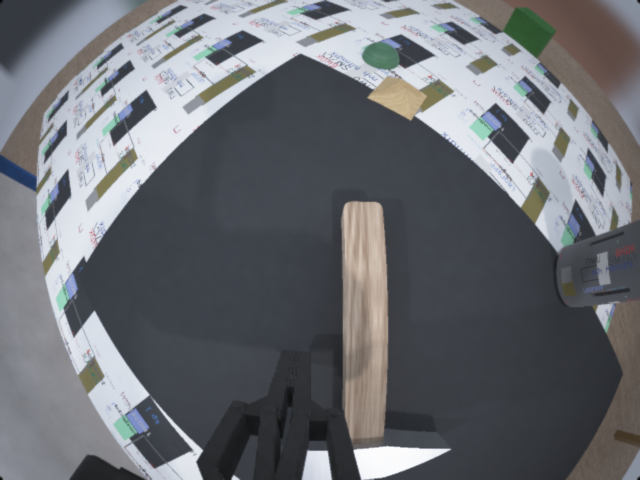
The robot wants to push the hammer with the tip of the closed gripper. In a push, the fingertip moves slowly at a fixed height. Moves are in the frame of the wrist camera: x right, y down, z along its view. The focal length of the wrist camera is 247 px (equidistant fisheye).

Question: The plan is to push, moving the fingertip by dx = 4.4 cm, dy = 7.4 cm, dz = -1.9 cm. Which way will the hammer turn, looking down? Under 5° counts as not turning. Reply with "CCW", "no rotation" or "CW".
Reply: no rotation

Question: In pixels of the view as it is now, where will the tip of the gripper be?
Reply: (361, 456)

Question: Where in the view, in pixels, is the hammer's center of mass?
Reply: (356, 445)
